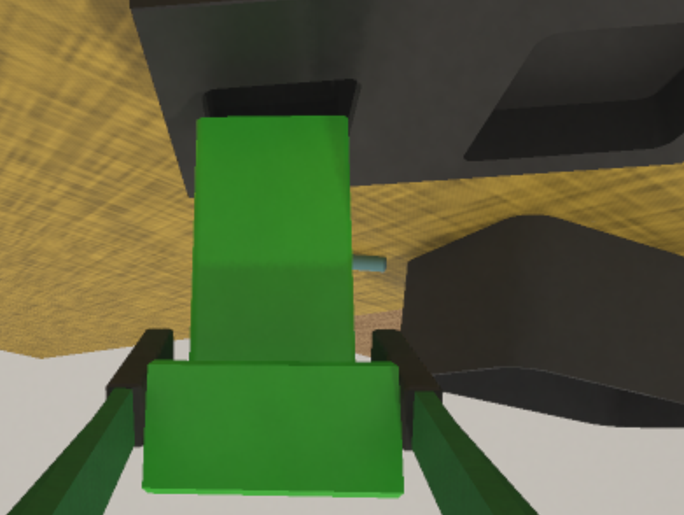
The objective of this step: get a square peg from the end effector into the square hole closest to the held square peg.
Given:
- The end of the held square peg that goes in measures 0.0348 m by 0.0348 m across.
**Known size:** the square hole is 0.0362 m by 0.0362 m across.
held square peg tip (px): (271, 150)
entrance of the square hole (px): (280, 125)
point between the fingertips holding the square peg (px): (271, 353)
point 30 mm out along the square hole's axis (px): (288, 232)
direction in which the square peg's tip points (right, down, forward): [0.01, -0.97, 0.25]
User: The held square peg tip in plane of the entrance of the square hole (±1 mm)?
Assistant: no
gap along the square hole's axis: 8.9 mm
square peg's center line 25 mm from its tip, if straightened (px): (278, 243)
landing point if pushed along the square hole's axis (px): (269, 119)
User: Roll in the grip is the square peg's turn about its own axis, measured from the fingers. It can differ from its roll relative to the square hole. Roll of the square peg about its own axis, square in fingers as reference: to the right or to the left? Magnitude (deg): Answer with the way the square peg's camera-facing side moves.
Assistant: 0°
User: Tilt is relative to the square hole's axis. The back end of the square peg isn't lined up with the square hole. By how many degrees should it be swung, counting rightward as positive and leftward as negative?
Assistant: +4°
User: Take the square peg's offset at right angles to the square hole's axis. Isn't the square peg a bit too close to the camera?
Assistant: Yes
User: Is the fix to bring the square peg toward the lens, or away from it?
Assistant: Away from the lens, 3.5 mm.
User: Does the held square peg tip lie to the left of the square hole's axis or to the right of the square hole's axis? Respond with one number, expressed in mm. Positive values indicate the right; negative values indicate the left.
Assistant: -2.6
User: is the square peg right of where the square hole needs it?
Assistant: no
